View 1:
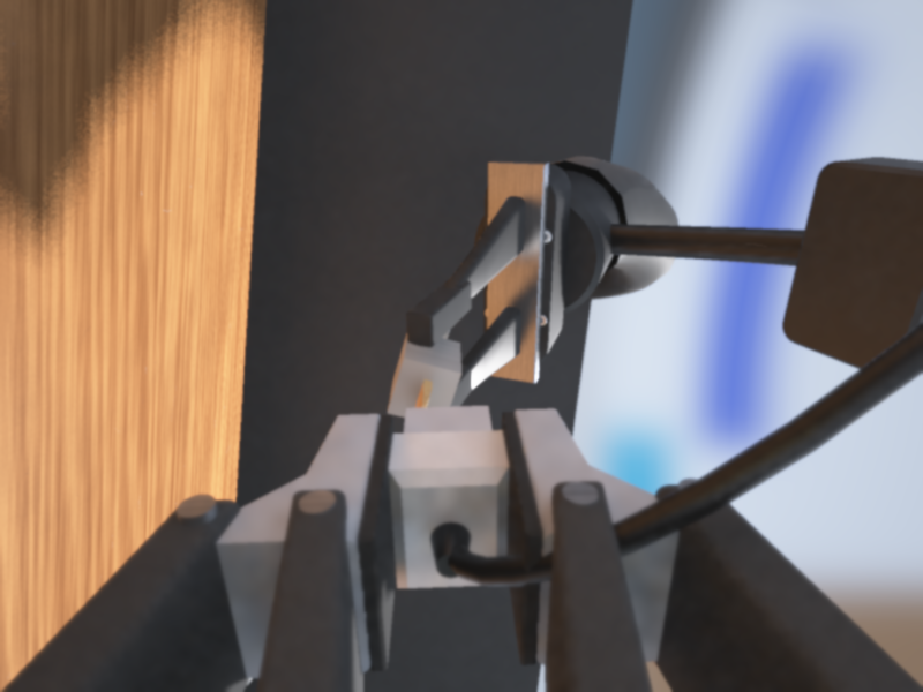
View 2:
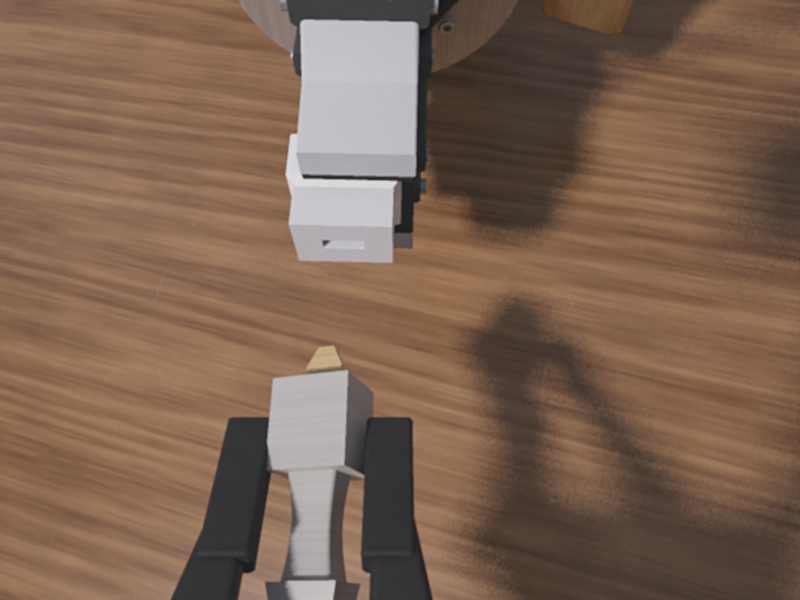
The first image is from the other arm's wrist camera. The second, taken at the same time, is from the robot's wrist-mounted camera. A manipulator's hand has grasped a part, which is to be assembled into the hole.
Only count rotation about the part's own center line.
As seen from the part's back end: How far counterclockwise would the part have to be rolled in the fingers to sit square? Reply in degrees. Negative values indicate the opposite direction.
-18

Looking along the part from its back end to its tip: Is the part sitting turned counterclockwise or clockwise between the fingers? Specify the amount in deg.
counterclockwise, 18 degrees

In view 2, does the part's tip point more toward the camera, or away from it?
away

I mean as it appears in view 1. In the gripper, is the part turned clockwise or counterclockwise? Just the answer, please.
clockwise

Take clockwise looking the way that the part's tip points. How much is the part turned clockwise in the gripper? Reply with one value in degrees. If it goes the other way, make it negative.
-18
